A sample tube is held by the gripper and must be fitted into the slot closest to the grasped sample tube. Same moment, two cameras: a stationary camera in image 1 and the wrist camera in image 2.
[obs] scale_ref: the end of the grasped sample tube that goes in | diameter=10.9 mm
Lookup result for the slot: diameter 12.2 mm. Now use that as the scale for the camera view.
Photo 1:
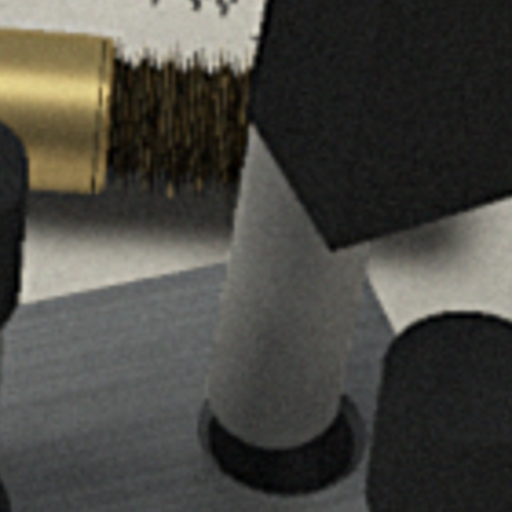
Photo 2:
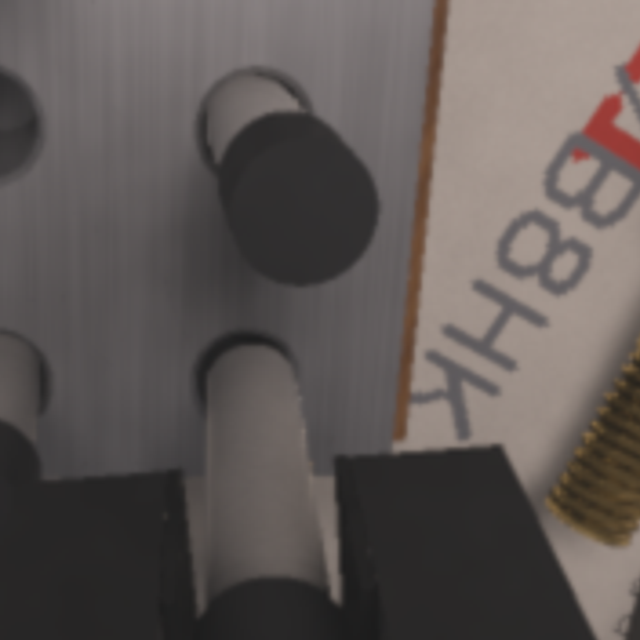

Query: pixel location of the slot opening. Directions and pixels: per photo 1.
[282, 432]
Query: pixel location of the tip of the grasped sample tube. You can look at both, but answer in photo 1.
[271, 400]
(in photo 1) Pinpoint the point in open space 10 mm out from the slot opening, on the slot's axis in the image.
[292, 349]
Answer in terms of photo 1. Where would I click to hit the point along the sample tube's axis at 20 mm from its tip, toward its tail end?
[301, 244]
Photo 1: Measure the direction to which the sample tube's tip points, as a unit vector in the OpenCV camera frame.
[-0.07, 0.66, 0.75]
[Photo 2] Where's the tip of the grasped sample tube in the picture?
[251, 384]
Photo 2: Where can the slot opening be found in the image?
[245, 382]
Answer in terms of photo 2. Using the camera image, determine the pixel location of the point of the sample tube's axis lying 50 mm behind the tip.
[268, 595]
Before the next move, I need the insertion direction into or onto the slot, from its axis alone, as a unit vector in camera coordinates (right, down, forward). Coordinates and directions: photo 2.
[-0.08, -0.44, 0.90]
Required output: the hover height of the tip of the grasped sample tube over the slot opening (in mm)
4 mm
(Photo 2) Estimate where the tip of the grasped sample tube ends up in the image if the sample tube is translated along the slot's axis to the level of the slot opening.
[248, 372]
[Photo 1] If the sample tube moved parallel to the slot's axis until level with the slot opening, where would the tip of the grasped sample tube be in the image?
[267, 432]
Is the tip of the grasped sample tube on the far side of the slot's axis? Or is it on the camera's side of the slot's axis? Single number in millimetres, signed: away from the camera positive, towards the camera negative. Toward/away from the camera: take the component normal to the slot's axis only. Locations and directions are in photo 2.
-1
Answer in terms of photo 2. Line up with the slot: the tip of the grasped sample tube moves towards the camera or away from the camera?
away
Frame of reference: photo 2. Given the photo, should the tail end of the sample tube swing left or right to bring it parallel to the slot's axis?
right
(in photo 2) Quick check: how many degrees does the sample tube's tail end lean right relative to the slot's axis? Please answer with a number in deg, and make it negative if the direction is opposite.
-4
